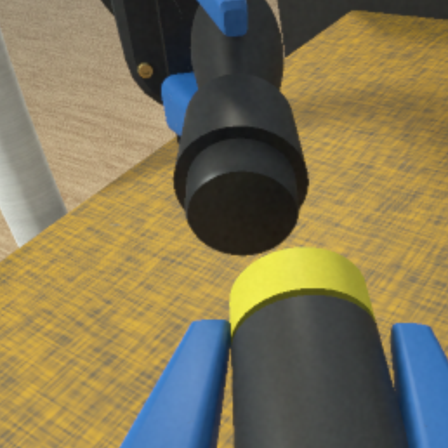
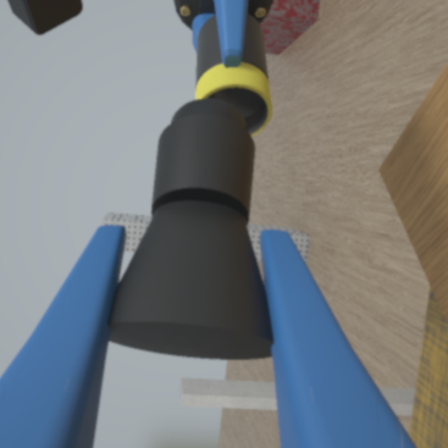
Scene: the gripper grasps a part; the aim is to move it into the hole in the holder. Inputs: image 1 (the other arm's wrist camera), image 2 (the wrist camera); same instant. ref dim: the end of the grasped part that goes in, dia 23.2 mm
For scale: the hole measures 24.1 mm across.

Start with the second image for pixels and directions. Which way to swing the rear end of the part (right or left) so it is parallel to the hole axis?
Right
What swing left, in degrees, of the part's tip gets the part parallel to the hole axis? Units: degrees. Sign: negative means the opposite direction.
4
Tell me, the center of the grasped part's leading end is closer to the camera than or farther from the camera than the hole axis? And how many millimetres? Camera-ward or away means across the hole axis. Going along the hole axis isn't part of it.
Closer, 10 mm
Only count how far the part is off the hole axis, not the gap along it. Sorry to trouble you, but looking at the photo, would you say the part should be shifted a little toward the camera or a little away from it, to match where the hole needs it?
away
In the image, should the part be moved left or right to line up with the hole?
Right
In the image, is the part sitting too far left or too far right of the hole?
Left
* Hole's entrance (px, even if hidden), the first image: (298, 299)
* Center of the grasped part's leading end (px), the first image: (242, 216)
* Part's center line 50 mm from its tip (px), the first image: (239, 90)
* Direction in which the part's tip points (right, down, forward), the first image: [0.09, 0.75, -0.66]
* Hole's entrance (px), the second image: (233, 114)
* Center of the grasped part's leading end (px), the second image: (208, 125)
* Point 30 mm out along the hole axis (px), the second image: (236, 182)
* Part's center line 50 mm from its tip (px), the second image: (194, 274)
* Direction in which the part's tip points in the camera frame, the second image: [0.10, -0.83, 0.55]
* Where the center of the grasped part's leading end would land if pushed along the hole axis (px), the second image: (208, 91)
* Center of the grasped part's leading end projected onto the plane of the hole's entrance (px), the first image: (246, 267)
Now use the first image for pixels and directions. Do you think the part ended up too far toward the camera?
Yes
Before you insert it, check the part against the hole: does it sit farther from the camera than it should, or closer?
Closer
